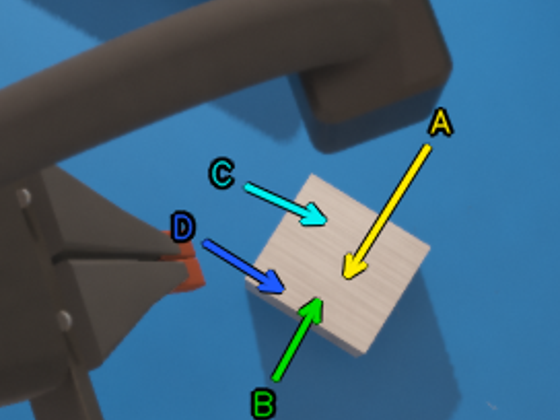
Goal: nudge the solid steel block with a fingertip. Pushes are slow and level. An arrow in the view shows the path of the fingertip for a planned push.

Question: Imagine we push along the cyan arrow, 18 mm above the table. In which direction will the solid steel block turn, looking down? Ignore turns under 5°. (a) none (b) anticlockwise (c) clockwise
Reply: c
